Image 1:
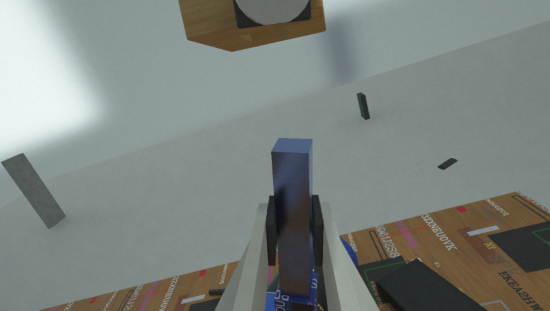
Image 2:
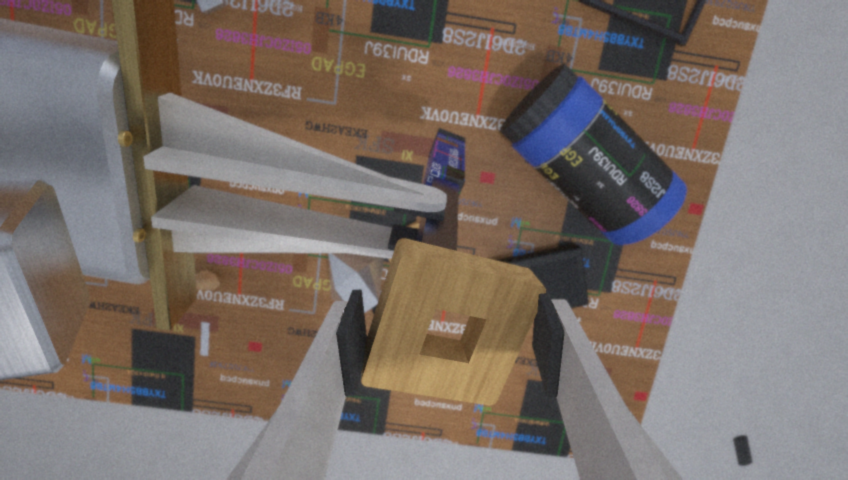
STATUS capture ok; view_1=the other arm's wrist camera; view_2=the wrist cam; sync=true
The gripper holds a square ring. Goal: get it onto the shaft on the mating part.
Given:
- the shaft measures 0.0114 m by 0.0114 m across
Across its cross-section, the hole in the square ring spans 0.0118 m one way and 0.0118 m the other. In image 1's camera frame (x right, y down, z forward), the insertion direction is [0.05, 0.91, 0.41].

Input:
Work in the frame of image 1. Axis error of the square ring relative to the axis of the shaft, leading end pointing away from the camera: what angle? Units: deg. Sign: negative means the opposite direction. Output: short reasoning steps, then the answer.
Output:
If it were straight, the square ring would be seen about 88° from end-on
It's seen about 100° from end-on
Its tail end leans 100 - 88 = 12° away from the camera, so its leading end points towards the camera
Answer: -12
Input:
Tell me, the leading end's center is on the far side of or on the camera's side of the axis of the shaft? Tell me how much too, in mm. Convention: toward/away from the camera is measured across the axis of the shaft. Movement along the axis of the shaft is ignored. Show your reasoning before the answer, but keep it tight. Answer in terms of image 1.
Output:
Image 1: leading end at (265, 34), shaft at (292, 144)
Image 2: leading end at (445, 315), shaft at (432, 265)
Let g be the gap along the axis, d the offset away from image 1's camera, and s the offset to the right in image 1
s ≈ -6.4 mm
In image 1 it looks 31.2 mm out along the axis: 0.92 g + 0.38 d + 0.01 s = 31.2
In image 2 it looks 4.3 mm across the axis (right is positive): 1.0 d - 0.05 s = 4.3
Solving: g = 32.3 mm, d = 4.0 mm
Answer: far side, 4.0 mm
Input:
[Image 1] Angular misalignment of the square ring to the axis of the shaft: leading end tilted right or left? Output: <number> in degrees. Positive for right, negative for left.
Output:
7
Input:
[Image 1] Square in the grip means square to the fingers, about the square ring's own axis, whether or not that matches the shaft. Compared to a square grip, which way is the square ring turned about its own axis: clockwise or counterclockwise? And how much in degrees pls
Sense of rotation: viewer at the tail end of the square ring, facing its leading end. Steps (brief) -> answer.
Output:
Across its leading end, its midline runs from (212, 47) to (324, 21)
Square in the fingers, that would run from (207, 44) to (322, 25)
So it's rolled about 20° clockwise
Answer: clockwise, 20°
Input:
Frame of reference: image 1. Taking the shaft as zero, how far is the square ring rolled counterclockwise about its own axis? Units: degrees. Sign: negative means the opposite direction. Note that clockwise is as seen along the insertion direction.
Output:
2
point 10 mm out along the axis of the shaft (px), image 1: (291, 114)
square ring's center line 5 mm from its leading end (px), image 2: (449, 326)
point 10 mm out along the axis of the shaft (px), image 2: (430, 283)
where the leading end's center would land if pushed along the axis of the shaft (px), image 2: (449, 249)
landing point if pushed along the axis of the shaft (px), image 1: (272, 141)
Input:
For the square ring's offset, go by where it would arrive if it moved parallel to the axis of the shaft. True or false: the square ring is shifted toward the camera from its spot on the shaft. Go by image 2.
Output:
True
